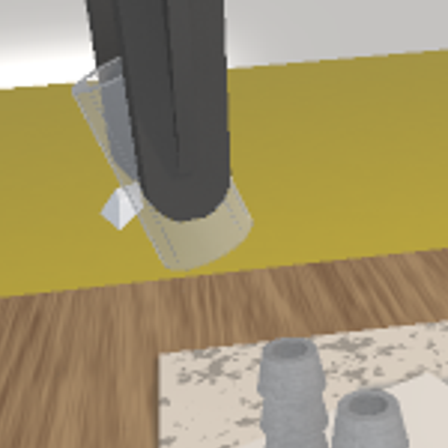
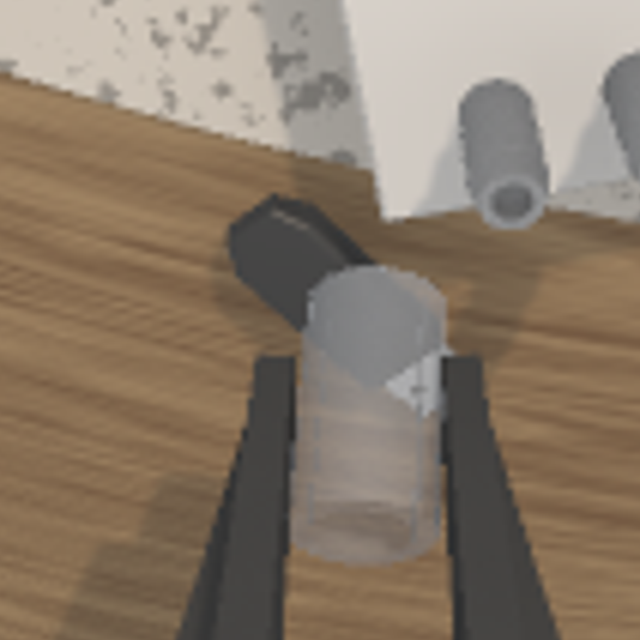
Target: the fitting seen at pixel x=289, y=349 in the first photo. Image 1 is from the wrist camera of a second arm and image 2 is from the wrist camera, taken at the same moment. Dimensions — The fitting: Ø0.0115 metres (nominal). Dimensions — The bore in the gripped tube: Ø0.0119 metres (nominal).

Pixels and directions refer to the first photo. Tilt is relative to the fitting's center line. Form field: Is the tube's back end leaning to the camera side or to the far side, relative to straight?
The back end leans 3° to the camera side.
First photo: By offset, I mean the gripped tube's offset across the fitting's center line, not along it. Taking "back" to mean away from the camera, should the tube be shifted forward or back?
forward
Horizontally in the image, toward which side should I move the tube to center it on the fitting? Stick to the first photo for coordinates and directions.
The right.
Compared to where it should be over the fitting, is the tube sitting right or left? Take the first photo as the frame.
left
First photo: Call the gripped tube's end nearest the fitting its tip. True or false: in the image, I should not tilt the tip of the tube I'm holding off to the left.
False
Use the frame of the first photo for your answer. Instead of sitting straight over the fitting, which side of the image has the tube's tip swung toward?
Right
